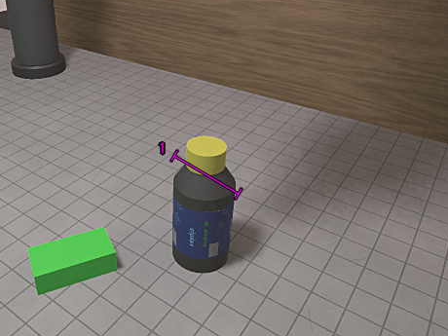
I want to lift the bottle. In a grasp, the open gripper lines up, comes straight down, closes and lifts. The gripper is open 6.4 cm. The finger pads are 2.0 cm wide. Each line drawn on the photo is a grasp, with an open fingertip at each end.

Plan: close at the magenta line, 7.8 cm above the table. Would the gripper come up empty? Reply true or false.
false
